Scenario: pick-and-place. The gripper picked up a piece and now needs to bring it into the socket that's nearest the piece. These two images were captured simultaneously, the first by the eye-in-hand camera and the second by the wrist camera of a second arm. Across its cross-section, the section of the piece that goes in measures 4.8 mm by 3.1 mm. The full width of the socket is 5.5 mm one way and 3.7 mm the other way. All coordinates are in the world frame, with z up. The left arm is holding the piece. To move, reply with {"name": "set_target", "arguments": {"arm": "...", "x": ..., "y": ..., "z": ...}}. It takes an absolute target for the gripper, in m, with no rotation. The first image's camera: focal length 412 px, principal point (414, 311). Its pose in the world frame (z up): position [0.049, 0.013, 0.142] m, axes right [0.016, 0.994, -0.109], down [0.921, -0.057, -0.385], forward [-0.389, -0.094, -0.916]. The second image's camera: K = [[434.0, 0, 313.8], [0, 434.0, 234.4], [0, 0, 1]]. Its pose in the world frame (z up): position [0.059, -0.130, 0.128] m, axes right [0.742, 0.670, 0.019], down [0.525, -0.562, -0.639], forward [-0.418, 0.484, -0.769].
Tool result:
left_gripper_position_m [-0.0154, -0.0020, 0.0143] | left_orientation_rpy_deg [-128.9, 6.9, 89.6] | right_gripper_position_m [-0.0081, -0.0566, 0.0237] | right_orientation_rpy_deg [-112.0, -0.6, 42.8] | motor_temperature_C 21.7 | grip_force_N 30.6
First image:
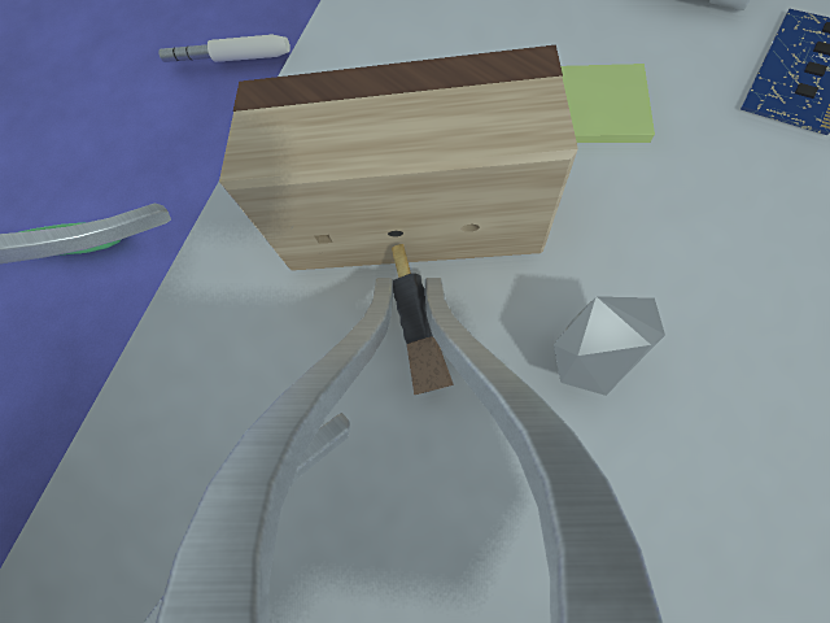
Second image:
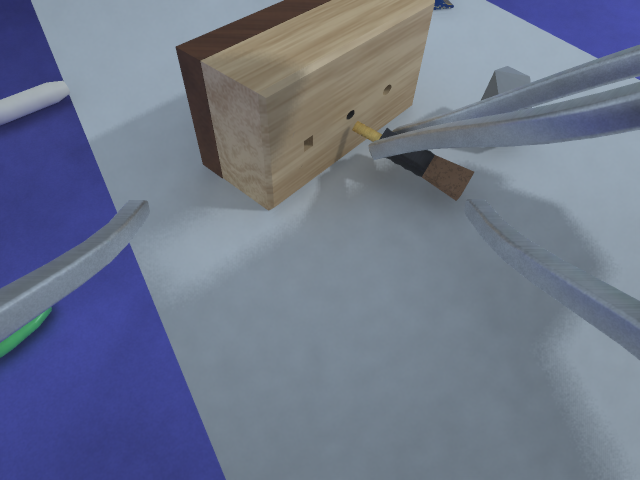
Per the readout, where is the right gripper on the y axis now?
-0.0566
